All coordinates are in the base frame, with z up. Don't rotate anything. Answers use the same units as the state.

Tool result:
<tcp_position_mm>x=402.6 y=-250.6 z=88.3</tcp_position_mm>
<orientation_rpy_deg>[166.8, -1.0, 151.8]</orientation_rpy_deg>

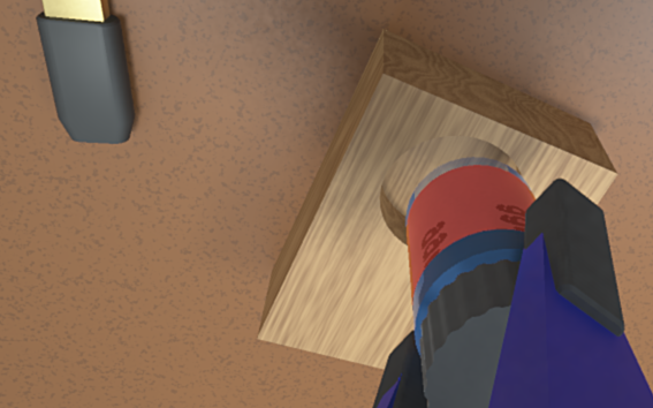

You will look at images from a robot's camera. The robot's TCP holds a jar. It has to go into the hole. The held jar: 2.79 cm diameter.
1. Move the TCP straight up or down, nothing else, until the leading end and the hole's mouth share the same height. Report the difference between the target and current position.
x=0.0 y=0.0 z=-26.2
